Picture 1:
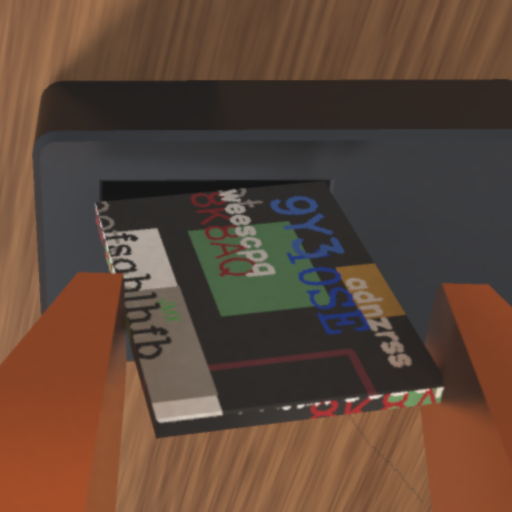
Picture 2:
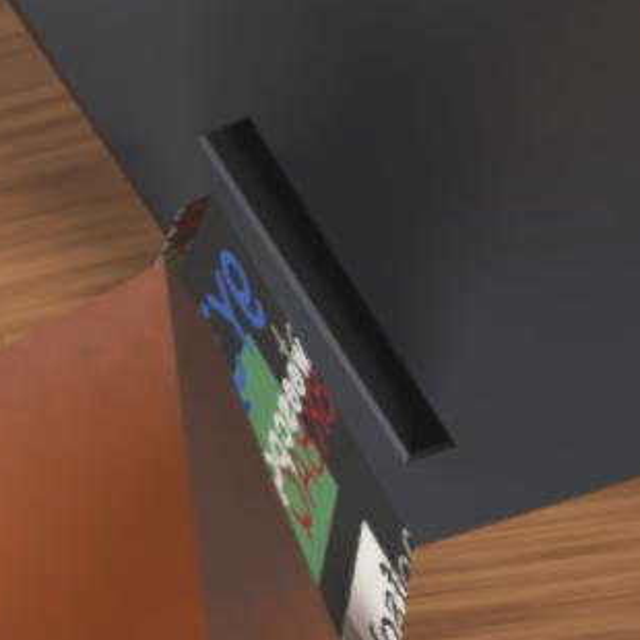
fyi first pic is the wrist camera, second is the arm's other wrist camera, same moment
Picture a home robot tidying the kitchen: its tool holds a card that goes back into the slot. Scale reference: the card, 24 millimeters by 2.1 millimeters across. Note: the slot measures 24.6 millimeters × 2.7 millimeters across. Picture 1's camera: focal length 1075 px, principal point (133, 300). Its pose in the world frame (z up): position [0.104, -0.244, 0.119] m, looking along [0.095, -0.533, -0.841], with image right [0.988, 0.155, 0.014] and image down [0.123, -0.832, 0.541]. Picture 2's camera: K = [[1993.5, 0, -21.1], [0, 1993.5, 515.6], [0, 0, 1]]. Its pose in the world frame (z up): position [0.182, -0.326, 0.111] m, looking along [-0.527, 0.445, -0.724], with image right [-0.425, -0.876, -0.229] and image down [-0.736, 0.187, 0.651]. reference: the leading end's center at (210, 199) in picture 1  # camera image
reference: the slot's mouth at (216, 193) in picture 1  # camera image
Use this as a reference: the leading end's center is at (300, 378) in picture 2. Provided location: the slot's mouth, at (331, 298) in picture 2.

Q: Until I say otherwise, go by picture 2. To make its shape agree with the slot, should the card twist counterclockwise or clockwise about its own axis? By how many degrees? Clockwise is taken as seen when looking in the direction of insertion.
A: Clockwise, 0.3 degrees

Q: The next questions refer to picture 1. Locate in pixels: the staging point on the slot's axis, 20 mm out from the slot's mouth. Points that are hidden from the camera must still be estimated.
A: (233, 292)

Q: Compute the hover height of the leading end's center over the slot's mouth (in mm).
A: 5.2 mm

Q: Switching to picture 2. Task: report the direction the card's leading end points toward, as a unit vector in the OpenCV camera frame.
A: [0.25, -0.50, 0.83]

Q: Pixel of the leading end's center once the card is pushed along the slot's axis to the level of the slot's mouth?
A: (310, 324)

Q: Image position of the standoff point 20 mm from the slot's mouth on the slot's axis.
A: (291, 526)

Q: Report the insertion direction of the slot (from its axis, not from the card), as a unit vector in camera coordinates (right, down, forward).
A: [0.23, -0.65, 0.72]

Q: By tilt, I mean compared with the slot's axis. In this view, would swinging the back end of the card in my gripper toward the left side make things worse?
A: Yes

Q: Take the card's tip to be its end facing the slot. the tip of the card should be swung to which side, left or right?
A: left

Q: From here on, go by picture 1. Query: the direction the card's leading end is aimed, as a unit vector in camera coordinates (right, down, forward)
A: [-0.18, -0.60, 0.78]

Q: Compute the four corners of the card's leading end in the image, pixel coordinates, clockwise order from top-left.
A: (94, 201), (323, 180), (321, 197), (95, 218)

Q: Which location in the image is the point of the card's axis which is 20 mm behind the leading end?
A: (263, 319)

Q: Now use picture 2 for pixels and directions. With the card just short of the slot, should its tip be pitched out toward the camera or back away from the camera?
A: Out toward the camera

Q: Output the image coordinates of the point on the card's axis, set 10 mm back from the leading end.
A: (278, 463)

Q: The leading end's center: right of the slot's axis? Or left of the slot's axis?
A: Left

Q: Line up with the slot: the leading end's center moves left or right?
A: Right

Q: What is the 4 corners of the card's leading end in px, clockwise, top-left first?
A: (180, 206), (214, 190), (413, 540), (380, 553)

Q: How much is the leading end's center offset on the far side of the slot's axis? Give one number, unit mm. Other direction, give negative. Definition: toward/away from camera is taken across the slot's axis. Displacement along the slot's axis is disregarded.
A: 2.1

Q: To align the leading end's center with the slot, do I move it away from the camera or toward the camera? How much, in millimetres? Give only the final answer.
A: Toward, 2.1 mm

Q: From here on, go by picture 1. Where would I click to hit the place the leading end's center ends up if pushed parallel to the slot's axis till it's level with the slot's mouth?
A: (206, 176)

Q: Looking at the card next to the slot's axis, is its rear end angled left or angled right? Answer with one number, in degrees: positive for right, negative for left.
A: 8.4
